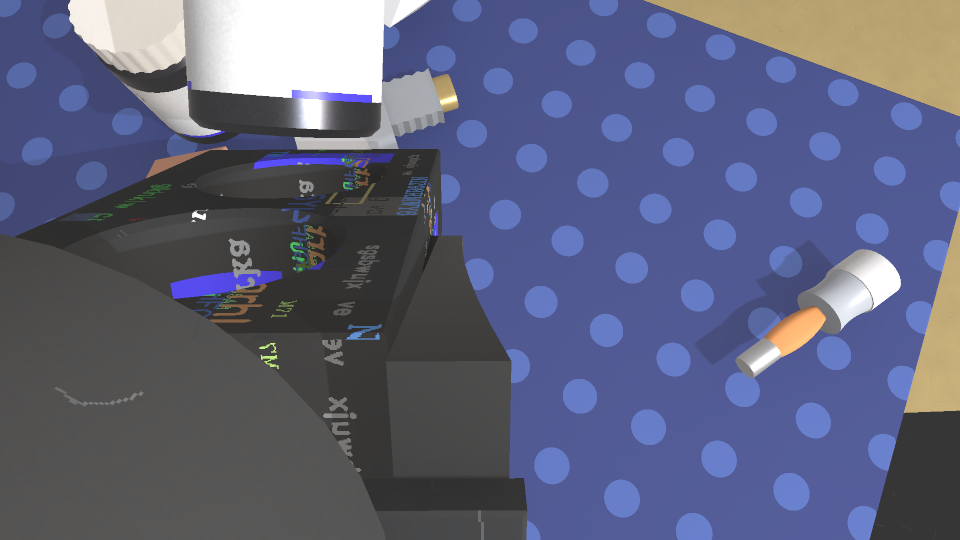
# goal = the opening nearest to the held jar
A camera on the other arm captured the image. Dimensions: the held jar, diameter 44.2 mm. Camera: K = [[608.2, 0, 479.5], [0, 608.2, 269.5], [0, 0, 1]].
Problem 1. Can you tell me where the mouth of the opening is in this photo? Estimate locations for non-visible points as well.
x=294, y=175

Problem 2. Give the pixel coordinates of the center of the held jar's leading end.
x=289, y=129

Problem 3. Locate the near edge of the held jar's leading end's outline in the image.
x=290, y=136

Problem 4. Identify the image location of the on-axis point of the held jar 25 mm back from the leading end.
x=288, y=20

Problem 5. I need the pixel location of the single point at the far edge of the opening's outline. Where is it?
x=292, y=159

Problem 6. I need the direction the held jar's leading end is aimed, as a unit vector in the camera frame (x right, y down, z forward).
[-0.08, 0.96, 0.27]

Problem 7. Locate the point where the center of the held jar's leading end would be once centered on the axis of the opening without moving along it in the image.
x=288, y=124

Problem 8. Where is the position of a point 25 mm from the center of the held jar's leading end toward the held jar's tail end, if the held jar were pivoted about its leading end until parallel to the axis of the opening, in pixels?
x=276, y=19

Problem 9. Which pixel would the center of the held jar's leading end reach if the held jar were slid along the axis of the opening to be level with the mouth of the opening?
x=295, y=184

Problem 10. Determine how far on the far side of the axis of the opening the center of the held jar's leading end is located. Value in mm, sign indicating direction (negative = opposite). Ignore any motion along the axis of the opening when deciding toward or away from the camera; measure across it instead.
-10.7

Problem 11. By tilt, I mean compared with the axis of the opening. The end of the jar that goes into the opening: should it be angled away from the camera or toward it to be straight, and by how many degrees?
Away from the camera, 4°

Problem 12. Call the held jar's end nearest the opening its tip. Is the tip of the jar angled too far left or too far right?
Too far left
